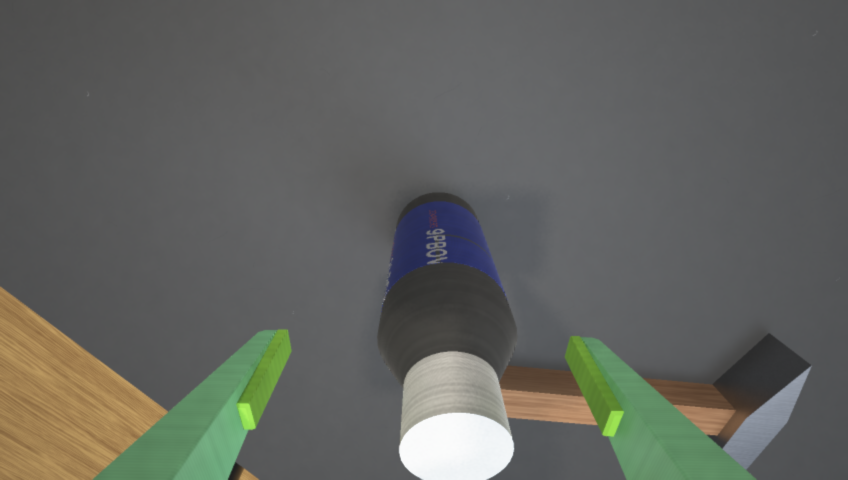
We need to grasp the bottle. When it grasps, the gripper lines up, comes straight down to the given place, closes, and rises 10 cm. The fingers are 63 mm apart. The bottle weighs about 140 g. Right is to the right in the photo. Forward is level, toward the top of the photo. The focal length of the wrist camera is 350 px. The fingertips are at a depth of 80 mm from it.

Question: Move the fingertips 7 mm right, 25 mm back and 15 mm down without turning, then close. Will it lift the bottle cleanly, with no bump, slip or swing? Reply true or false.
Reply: true

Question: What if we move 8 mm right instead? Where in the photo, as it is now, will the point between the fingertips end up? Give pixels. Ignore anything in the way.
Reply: (463, 342)

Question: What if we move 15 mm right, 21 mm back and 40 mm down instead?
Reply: (468, 310)

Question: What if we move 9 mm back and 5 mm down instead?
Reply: (428, 356)

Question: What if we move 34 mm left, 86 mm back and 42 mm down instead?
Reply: (349, 425)
